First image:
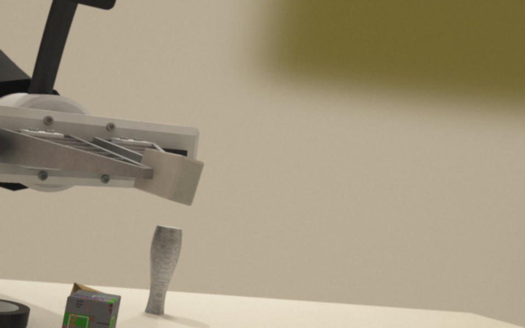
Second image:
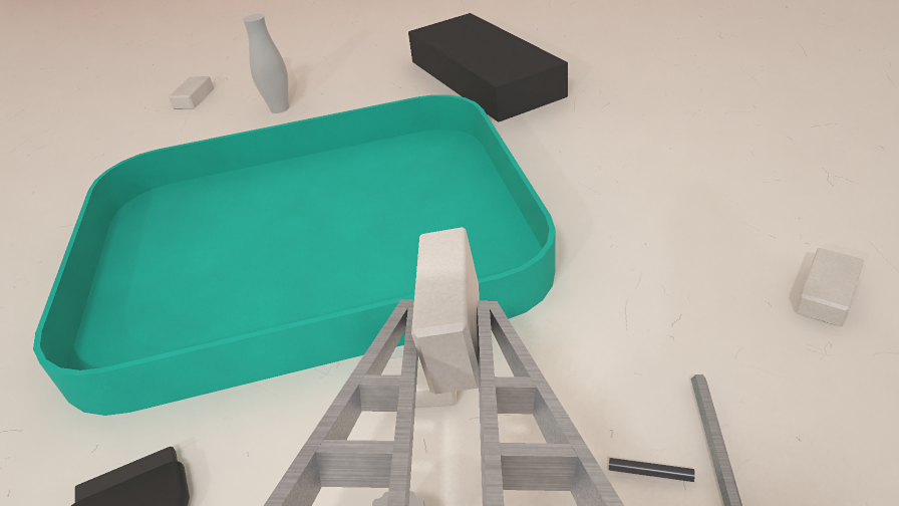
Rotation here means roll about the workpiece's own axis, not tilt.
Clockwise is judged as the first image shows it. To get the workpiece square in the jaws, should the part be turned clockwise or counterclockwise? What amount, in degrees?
Counterclockwise, 13 degrees
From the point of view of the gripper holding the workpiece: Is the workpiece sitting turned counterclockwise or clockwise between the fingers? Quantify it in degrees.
Counterclockwise, 13 degrees
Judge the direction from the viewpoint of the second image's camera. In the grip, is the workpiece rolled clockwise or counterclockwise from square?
Counterclockwise
